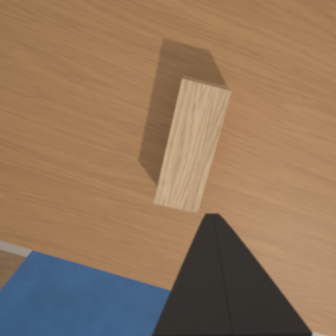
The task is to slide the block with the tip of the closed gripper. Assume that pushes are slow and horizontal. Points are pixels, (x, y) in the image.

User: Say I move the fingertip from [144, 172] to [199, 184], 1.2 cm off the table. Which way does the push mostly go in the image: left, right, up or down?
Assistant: right

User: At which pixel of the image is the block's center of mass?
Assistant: [190, 144]

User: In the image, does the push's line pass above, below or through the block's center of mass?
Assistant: Below it

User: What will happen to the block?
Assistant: It slides, and turns counterclockwise by about 40° (seen from above).
